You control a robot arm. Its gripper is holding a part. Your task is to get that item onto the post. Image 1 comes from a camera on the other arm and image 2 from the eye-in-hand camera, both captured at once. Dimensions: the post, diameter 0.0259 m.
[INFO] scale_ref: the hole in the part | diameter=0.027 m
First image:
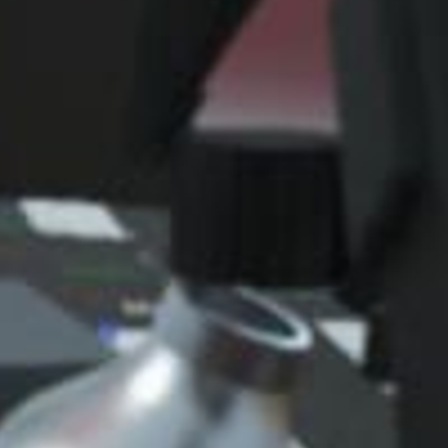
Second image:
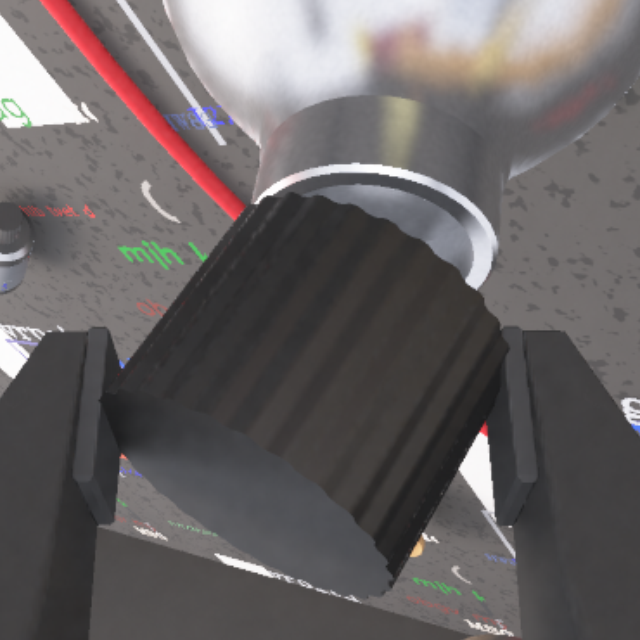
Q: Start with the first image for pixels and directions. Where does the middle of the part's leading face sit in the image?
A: (260, 273)
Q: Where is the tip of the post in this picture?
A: (242, 309)
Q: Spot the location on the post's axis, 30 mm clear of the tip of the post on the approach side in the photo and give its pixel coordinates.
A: (310, 151)
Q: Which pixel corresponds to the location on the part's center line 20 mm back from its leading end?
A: (262, 157)
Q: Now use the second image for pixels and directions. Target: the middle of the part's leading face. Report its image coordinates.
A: (365, 309)
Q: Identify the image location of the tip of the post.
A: (369, 251)
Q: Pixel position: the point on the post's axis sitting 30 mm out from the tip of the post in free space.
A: (328, 523)
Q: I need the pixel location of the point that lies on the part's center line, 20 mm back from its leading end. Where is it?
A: (260, 468)
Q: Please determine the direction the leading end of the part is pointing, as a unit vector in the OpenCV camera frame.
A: [0.51, -0.76, 0.40]
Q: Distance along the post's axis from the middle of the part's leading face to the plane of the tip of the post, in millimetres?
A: 7 mm
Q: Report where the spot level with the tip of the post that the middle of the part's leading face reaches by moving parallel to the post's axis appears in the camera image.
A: (373, 251)
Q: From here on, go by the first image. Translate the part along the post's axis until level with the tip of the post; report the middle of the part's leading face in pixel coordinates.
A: (244, 310)
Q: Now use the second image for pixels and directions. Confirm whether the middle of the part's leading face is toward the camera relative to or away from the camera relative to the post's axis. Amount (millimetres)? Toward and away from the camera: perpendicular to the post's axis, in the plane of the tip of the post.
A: 0 mm
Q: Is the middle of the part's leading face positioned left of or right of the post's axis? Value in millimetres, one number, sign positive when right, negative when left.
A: 0
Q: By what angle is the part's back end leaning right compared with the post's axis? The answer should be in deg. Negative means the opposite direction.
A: -21.7
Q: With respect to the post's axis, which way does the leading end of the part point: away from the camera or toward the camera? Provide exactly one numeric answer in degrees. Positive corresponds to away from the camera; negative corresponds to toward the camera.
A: -1.1
